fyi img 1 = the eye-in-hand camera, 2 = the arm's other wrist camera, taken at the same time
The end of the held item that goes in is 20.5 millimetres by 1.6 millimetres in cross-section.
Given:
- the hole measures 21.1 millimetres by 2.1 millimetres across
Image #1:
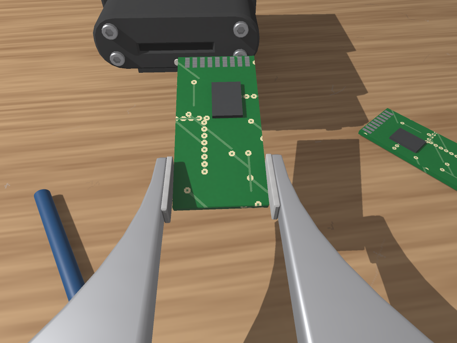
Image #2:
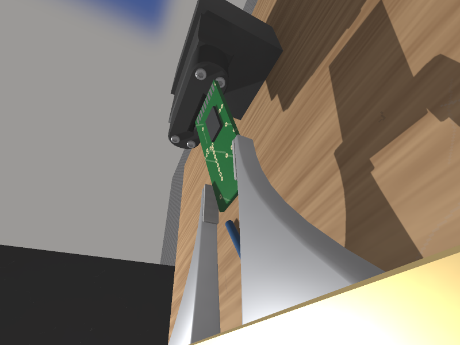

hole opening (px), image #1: [175, 47]
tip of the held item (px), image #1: [216, 58]
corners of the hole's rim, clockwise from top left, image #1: [138, 44], [212, 43], [212, 50], [139, 52]
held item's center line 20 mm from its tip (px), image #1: [218, 118]
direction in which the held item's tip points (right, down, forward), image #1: [-0.04, -0.90, 0.44]
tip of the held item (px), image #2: [205, 102]
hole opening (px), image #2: [197, 115]
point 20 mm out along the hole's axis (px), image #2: [194, 145]
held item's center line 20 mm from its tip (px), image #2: [217, 138]
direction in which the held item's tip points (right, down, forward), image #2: [-0.27, -0.79, 0.55]
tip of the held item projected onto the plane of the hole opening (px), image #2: [205, 93]
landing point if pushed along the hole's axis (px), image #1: [215, 45]

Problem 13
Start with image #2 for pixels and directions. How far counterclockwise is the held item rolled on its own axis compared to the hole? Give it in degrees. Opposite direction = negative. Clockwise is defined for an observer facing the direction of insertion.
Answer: 0

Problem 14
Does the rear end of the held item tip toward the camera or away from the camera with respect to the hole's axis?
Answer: away

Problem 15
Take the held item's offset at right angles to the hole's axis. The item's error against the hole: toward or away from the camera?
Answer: Toward

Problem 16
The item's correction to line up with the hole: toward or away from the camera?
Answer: Away

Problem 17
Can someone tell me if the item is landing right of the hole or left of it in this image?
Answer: It's landing right of it.

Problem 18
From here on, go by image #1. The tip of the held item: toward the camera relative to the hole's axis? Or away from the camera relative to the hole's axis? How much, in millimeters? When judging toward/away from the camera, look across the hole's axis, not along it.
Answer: 1.9 mm toward
